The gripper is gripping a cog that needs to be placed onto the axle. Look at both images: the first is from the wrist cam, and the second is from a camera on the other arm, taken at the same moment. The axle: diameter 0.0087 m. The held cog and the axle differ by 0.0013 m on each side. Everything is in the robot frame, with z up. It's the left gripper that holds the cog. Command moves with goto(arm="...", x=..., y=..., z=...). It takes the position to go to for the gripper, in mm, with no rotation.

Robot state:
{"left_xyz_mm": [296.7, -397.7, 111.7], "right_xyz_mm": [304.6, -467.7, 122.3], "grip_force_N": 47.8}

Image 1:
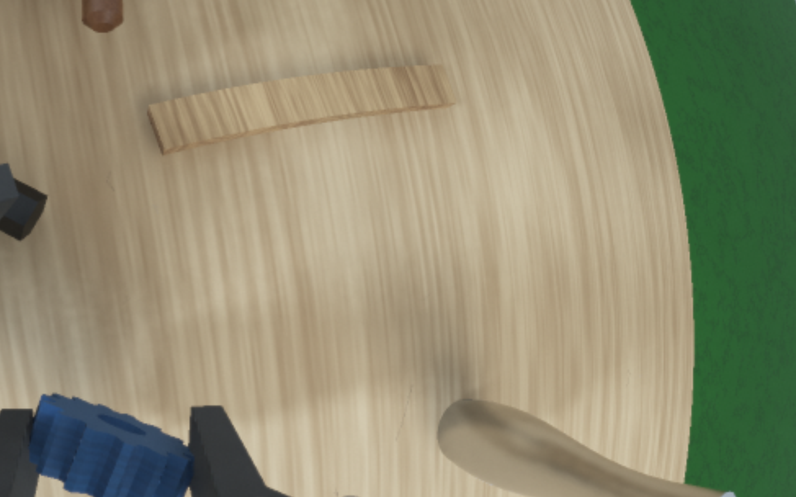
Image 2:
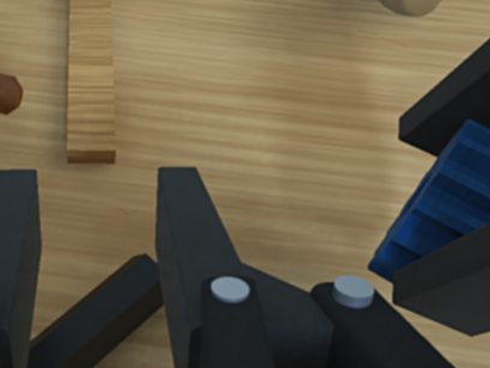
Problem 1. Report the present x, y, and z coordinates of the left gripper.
[296.7, -397.7, 111.7]
